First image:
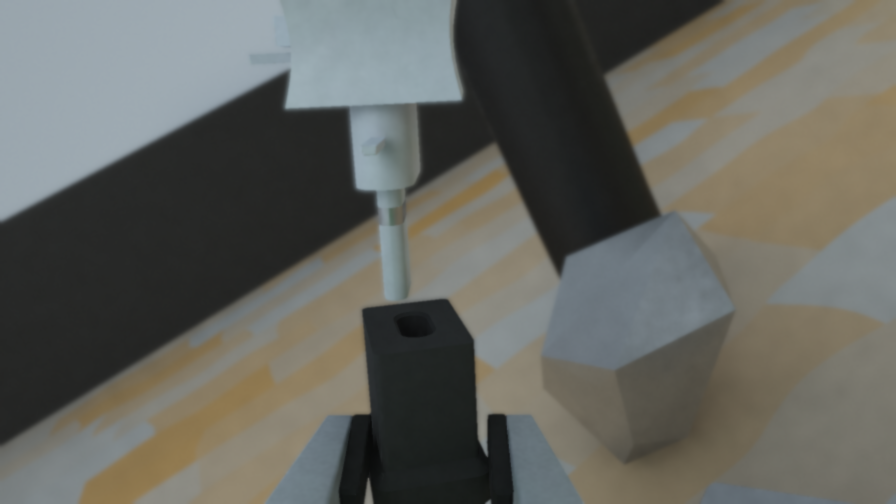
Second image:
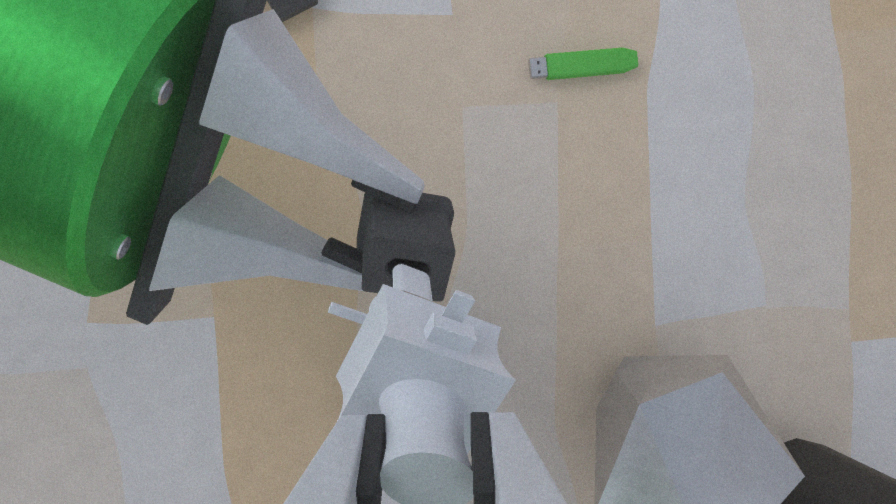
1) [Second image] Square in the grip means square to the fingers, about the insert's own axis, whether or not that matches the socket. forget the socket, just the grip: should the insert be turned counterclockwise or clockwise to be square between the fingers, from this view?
counterclockwise
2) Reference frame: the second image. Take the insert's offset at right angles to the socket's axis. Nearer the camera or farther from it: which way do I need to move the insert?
Farther from it.
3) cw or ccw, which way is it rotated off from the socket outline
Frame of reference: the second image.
cw
